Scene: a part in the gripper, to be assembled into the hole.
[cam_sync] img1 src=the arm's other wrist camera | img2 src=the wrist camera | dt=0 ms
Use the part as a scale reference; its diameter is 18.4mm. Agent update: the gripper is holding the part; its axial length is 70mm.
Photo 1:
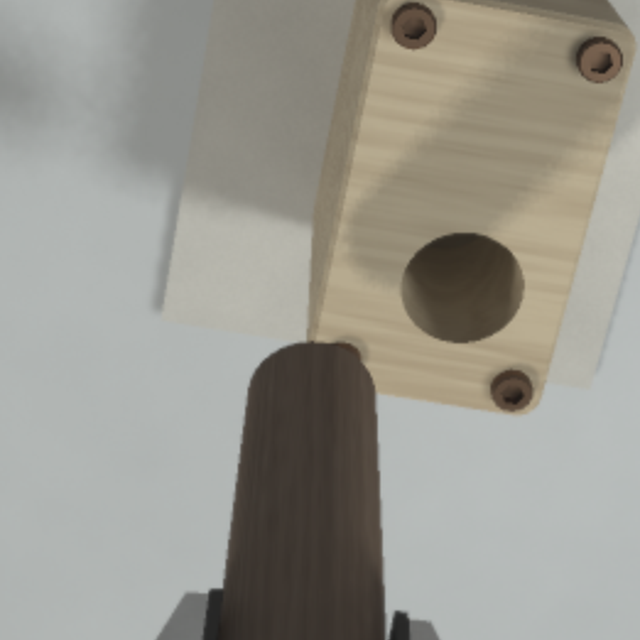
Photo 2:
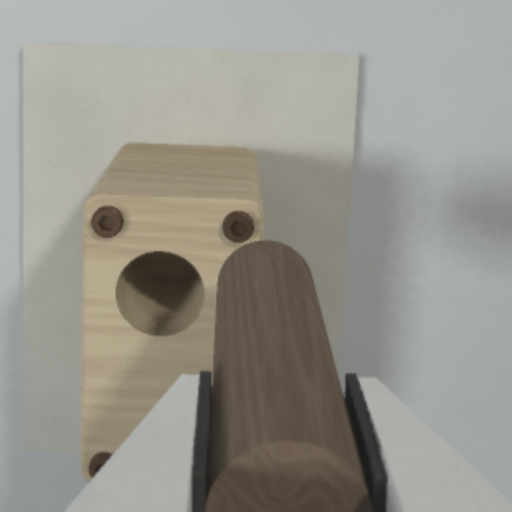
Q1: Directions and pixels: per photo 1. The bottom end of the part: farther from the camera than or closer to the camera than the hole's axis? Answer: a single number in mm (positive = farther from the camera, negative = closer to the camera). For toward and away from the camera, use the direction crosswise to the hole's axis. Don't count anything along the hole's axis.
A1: 4.5
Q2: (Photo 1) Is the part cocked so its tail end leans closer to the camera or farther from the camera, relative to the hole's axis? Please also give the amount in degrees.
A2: 0°
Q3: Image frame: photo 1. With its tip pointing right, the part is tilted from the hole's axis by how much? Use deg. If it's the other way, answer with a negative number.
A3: 0
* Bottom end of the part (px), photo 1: [311, 398]
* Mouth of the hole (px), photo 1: [462, 288]
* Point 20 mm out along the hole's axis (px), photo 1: [475, 357]
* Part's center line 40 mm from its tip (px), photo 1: [303, 600]
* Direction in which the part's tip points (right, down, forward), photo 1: [-0.02, -0.31, 0.95]
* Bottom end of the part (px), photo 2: [265, 286]
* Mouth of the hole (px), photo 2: [160, 294]
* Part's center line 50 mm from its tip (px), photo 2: [278, 422]
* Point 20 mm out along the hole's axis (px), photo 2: [151, 332]
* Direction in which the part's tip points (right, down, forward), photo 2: [0.02, -0.16, 0.99]
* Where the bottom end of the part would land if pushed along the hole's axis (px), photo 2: [261, 251]
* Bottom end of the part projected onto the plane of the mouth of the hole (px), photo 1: [314, 324]
